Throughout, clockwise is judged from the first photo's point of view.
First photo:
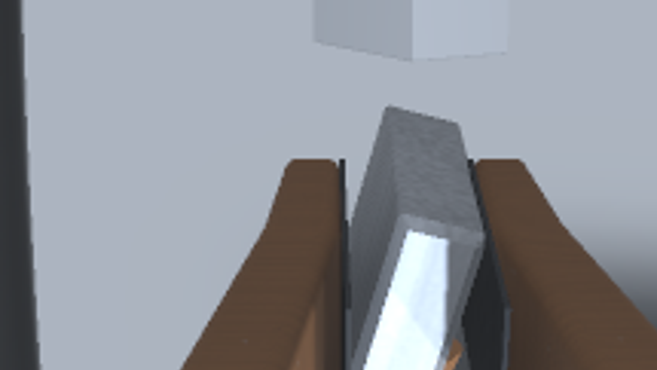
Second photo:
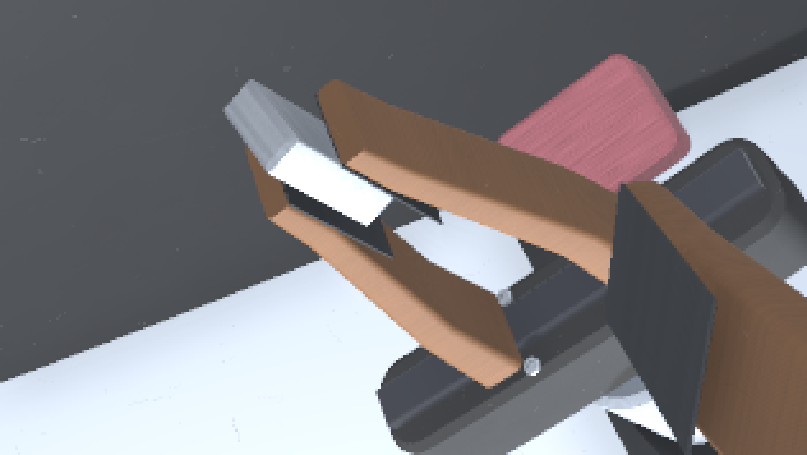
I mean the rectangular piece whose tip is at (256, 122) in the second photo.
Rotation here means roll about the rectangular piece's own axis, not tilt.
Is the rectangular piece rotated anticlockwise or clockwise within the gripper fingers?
Clockwise
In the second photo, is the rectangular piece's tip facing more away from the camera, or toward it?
Toward
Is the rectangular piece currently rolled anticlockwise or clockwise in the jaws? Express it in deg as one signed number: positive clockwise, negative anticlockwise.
+15
